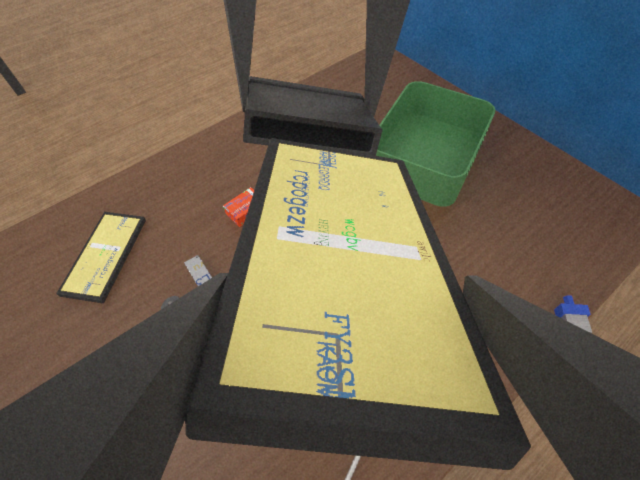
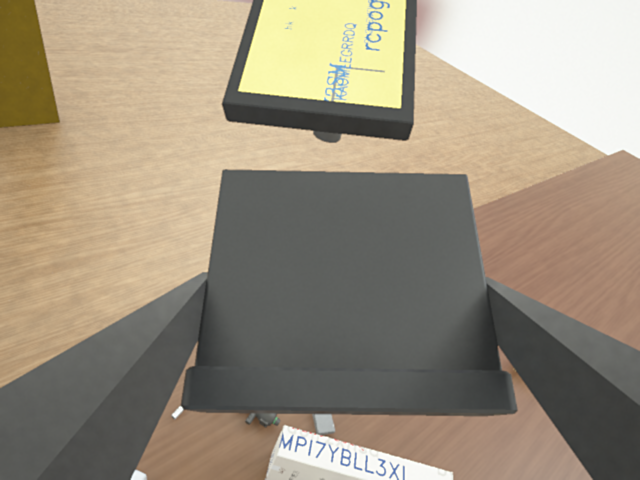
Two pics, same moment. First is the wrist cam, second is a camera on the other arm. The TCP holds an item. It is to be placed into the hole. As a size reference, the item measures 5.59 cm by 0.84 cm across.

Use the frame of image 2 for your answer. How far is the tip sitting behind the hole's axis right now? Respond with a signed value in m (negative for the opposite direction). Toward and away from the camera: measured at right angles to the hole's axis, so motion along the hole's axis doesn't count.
0.0001
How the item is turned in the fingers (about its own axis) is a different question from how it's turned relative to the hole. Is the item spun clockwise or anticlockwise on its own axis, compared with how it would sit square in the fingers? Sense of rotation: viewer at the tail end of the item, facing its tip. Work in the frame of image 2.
clockwise
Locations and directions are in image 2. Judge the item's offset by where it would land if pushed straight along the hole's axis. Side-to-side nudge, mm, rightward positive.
7.6 mm
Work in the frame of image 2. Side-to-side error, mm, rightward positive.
-7.6 mm
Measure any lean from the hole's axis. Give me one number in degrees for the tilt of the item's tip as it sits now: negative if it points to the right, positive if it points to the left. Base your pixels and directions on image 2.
+6.3°
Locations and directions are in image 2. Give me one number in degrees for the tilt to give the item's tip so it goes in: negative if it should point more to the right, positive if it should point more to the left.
-6.3°
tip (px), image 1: (336, 158)
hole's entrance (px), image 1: (313, 135)
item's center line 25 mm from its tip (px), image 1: (338, 185)
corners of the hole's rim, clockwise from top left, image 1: (251, 116), (375, 134), (370, 152), (249, 136)
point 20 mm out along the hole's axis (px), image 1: (317, 152)
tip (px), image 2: (316, 122)
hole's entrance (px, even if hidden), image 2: (343, 188)
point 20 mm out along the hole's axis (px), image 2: (342, 129)
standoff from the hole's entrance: 0.0229 m
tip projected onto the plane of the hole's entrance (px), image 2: (315, 188)
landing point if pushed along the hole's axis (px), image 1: (329, 138)
